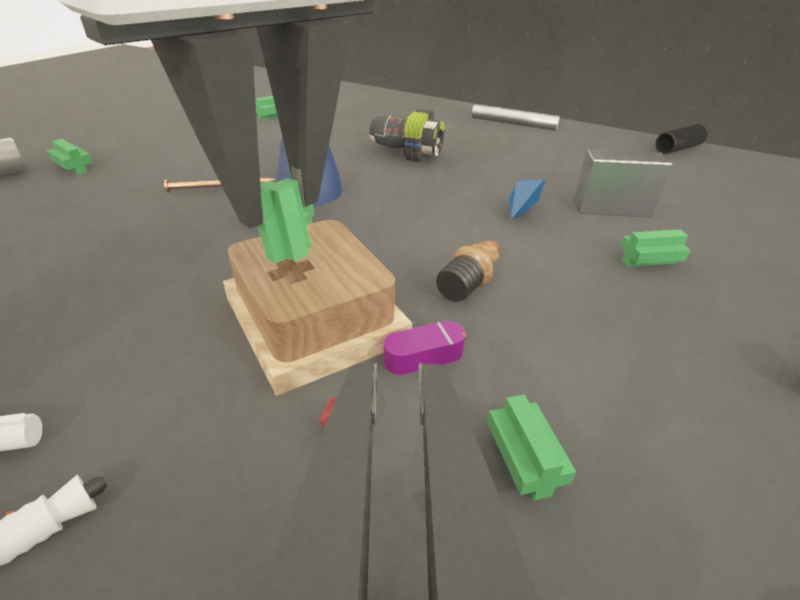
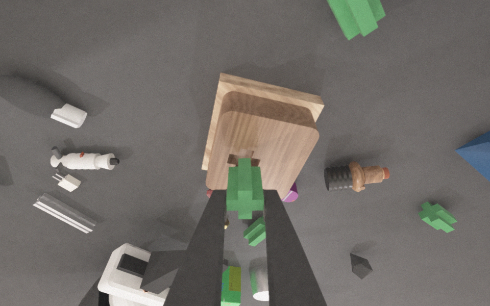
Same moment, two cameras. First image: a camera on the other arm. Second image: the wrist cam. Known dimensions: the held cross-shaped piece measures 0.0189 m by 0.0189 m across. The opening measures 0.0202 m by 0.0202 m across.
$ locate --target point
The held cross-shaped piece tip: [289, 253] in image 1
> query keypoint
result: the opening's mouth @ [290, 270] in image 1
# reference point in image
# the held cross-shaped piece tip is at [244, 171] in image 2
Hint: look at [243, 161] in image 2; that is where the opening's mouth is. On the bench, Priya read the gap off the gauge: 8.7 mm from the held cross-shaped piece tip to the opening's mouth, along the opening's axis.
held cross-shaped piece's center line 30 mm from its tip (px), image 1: [273, 186]
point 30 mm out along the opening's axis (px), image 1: [282, 210]
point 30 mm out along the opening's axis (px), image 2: [243, 199]
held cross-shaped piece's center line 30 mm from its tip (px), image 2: [245, 204]
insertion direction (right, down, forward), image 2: [0.00, -0.67, 0.75]
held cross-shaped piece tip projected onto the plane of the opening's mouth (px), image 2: [244, 161]
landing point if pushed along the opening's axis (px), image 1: [292, 269]

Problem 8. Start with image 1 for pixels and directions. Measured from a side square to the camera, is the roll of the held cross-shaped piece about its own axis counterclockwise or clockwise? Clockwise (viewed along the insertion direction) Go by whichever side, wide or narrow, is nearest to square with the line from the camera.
counterclockwise

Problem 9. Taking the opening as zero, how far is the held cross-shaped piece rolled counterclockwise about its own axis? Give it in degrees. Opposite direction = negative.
+14

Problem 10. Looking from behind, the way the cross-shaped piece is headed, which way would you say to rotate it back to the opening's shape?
Clockwise.

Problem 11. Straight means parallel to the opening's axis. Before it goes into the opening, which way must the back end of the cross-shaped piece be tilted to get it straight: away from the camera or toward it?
The back end must be tilted 10° toward the camera.

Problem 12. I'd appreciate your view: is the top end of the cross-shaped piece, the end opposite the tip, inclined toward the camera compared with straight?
No
